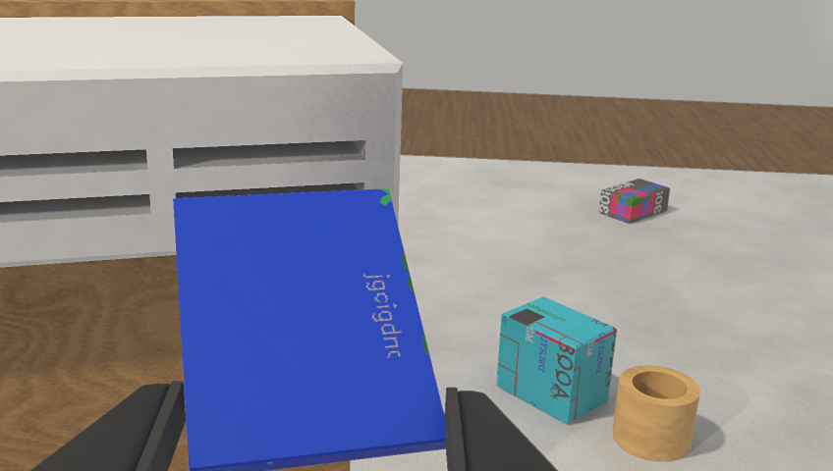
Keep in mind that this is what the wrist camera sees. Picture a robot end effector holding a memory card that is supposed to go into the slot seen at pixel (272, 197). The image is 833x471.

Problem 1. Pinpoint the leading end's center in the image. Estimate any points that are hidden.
(283, 198)
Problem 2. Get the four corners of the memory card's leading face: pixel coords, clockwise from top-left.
(172, 197), (388, 187), (386, 199), (173, 209)
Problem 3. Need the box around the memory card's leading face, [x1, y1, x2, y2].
[172, 187, 388, 209]
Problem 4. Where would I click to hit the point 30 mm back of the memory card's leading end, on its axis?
(320, 440)
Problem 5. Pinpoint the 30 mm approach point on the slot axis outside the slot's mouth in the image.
(311, 292)
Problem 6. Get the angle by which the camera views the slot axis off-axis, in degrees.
20.4 degrees
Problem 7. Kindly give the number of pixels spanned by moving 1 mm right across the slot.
7.7
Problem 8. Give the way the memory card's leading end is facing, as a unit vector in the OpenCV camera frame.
[-0.20, -0.78, 0.60]
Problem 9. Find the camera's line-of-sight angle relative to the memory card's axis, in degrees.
49.4 degrees
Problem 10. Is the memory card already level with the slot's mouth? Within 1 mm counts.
No
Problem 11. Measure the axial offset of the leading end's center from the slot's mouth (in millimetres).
16 mm
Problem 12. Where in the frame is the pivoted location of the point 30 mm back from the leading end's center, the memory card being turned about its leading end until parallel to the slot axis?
(334, 315)
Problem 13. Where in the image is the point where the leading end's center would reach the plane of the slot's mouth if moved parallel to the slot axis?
(265, 156)
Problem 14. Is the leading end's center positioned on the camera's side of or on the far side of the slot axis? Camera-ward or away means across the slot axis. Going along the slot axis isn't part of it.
Camera's side
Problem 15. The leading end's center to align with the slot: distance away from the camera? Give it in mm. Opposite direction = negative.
+6
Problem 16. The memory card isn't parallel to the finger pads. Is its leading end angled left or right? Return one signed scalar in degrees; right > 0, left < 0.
-11.7
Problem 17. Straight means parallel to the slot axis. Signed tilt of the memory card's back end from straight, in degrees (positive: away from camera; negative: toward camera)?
+27.9°
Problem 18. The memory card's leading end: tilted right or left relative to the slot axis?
Right
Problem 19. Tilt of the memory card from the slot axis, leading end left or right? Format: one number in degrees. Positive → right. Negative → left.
+10.7
